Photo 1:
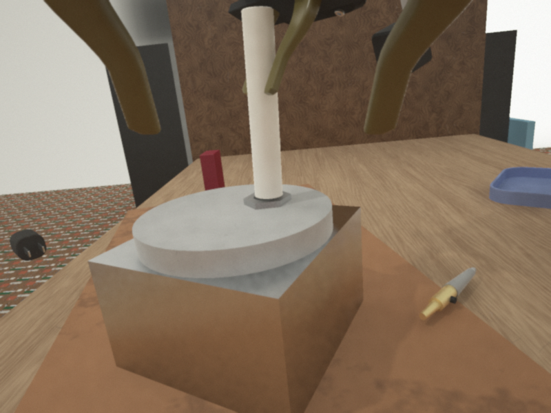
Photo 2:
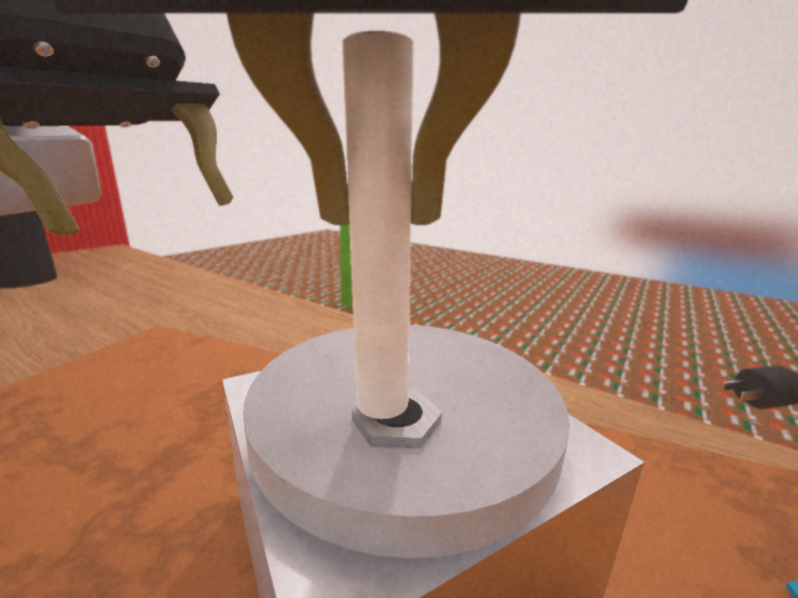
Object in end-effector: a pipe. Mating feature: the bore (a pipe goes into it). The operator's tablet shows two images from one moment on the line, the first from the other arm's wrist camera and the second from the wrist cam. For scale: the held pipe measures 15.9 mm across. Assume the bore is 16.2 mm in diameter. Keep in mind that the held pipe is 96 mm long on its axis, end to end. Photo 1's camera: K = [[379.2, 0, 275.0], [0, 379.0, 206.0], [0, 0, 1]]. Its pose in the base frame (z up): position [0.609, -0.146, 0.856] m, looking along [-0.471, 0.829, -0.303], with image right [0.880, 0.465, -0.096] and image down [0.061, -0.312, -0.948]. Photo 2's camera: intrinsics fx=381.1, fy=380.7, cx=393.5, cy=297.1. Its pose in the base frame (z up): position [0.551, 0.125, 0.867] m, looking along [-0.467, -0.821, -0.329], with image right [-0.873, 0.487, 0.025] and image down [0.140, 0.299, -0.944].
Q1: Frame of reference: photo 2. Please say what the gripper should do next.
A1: Move the pipe 4.5 mm right and 1.4 mm toward the camera. Then guide it straight in.
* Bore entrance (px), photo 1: (267, 196)
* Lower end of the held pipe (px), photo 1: (268, 194)
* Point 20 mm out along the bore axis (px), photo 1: (263, 162)
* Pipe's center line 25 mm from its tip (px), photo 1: (266, 151)
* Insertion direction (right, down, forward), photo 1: [0.10, 0.95, 0.30]
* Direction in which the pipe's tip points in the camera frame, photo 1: [0.05, 0.95, 0.31]
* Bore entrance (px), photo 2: (396, 410)
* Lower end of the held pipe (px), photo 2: (382, 402)
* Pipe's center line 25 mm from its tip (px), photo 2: (381, 330)
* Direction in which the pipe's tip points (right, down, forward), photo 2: [0.00, 0.93, 0.36]
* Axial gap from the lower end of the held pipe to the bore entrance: 2.0 mm
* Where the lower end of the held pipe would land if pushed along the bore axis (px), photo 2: (382, 407)
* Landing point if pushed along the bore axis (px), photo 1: (269, 198)
